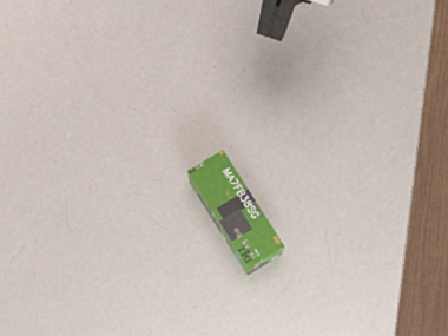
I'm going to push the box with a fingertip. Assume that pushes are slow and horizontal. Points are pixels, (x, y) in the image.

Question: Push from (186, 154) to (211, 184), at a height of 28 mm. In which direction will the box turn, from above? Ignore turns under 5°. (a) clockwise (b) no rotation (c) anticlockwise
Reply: b
